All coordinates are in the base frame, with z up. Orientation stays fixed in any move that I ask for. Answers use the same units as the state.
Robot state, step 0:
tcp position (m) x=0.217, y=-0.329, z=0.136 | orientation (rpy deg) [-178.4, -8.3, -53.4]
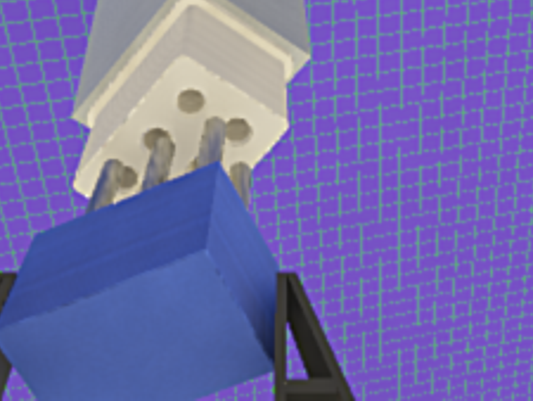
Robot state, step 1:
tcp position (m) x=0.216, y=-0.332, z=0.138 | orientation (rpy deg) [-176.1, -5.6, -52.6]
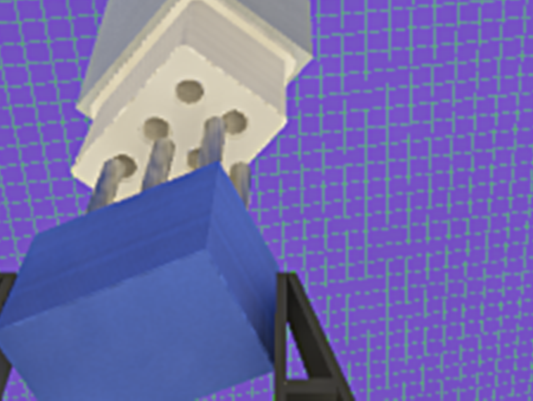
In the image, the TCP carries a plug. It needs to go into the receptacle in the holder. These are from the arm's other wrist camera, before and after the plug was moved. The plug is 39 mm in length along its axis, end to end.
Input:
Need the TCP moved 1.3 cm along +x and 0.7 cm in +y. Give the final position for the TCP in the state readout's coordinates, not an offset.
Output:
x=0.229, y=-0.325, z=0.138

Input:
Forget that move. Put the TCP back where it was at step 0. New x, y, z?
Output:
x=0.217, y=-0.329, z=0.136
